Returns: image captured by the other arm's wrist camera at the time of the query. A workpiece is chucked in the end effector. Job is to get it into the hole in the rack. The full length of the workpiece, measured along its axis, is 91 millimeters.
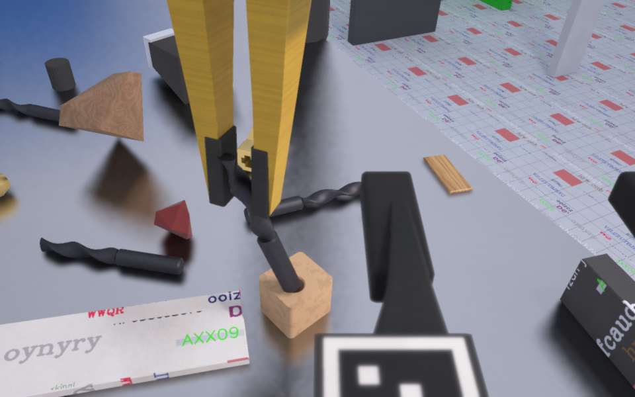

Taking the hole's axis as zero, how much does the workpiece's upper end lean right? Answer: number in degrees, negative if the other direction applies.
-17
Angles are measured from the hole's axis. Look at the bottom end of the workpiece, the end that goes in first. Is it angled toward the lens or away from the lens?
away
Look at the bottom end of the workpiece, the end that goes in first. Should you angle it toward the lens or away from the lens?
toward
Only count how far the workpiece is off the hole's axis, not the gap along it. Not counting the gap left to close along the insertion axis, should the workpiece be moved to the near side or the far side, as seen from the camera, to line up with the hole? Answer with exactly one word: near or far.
far
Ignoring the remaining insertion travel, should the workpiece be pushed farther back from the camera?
Yes.
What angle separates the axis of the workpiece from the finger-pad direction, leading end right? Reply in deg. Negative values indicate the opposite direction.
14
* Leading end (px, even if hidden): [291, 285]
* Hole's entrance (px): [294, 284]
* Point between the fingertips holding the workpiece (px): [245, 203]
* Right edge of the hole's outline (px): [303, 284]
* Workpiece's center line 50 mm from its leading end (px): [259, 223]
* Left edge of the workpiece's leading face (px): [284, 287]
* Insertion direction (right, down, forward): [-0.04, 0.77, 0.64]
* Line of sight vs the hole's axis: 41°
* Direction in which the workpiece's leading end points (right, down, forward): [0.25, 0.69, 0.68]
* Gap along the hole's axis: 2.9 mm
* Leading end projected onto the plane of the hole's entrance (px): [291, 289]
